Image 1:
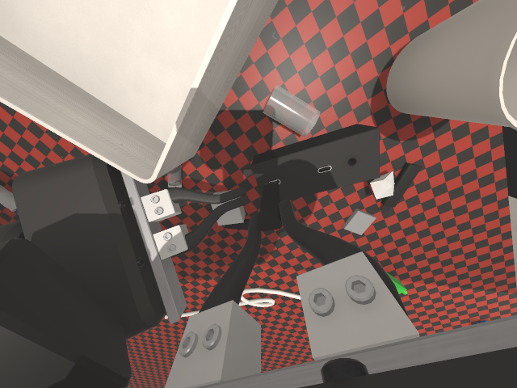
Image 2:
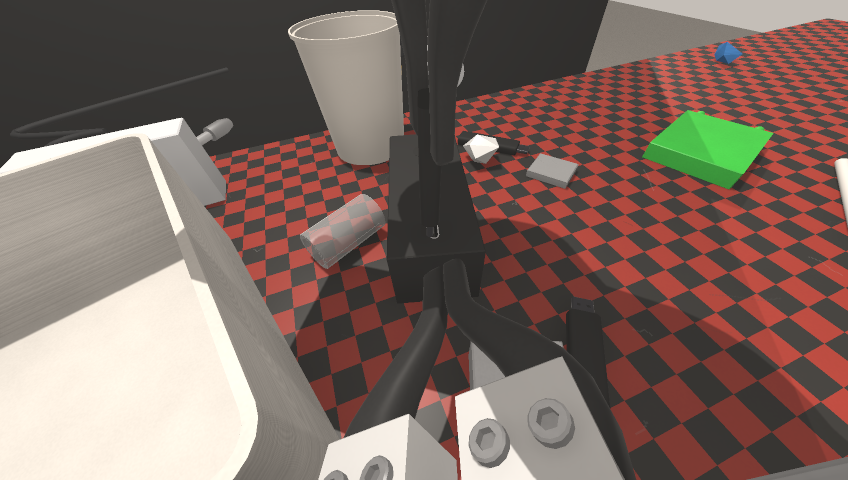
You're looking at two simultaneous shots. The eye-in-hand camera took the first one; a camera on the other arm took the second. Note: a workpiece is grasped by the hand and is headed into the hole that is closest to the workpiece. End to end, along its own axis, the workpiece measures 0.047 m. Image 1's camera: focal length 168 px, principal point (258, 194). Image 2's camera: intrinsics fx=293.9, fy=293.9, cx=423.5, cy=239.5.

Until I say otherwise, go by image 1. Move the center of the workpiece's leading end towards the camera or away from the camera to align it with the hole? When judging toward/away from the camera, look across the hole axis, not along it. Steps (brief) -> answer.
Image 1: tip at (270, 183), hole at (274, 183)
Image 2: tip at (429, 228), hole at (433, 229)
Let g be the gap along the axis, d the offset away from image 1's camera, and s the offset to the right in image 1
s ≈ -2.5 mm
In image 1 it looks 0.0 mm out along the axis: 0.39 g + 0.92 d + 0.02 s = 0.0
In image 2 it looks 0.2 mm out along the axis: 0.69 g - 0.12 d + 0.71 s = 0.2
Solving: g = 2.7 mm, d = -1.1 mm
Final answer: away
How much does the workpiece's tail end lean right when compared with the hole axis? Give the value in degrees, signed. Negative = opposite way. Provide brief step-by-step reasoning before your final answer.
Tip at (270, 183)
30 mm back along its center line: (270, 205)
If it were straight, that would be at (271, 203)
The difference has a component of 1.1 px left
At about 1.73 px/mm, that's 1.1 / 1.73 = 0.6 mm
Its tail end leans asin(0.6 / 30) = 1° that way, so its tip points right
Final answer: -1
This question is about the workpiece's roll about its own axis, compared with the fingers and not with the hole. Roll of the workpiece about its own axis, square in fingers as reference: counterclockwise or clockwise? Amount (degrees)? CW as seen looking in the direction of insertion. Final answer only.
19° clockwise
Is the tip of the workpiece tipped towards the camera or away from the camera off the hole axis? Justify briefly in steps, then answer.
Tip at (270, 183)
30 mm back along its center line: (270, 205)
If it were straight, that would be at (271, 203)
The difference has a component of 2.1 px away from the camera
At about 1.5 px/mm, that's 2.1 / 1.5 = 1.4 mm
Its tail end leans asin(1.4 / 30) = 3° that way, so its tip points towards the camera
Final answer: towards
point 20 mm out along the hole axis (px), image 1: (275, 195)
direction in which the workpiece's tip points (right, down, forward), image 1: [0.07, -0.49, 0.87]
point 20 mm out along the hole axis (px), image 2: (431, 187)
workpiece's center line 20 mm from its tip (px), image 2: (429, 186)
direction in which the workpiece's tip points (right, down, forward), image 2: [0.01, 0.65, 0.76]
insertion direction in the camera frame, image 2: [0.05, 0.67, 0.74]
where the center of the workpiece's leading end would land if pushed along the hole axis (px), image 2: (430, 233)
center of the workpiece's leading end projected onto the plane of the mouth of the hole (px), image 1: (270, 181)
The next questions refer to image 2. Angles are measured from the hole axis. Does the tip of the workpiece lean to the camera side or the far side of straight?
It leans to the far side, by 2°.
